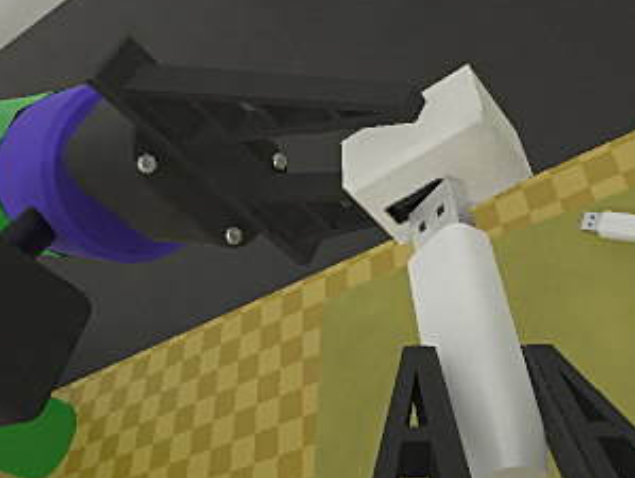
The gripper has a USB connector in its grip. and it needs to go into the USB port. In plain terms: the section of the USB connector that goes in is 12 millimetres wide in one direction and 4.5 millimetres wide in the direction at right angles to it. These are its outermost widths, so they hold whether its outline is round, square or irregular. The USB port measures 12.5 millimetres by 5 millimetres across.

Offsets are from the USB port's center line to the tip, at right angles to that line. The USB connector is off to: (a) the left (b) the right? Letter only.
b
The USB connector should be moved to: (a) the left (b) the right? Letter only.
a
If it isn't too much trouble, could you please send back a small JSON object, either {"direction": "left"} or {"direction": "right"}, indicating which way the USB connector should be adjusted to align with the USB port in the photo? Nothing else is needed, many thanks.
{"direction": "left"}
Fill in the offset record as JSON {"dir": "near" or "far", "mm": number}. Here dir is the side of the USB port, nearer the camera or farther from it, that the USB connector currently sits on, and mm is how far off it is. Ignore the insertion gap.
{"dir": "near", "mm": 1.1}
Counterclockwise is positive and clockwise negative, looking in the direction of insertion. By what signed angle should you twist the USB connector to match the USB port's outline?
-20°
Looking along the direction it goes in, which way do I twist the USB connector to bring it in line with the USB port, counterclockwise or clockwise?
Twist it 20° clockwise.
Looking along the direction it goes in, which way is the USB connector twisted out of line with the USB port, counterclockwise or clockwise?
It's twisted 20° counterclockwise out of line.
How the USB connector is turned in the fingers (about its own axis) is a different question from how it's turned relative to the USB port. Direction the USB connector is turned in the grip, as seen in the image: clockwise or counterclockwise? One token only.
clockwise
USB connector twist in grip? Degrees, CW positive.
+32°
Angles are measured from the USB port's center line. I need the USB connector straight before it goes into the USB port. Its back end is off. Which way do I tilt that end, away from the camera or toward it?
Toward the camera.
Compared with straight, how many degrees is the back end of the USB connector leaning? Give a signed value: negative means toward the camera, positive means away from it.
+6°
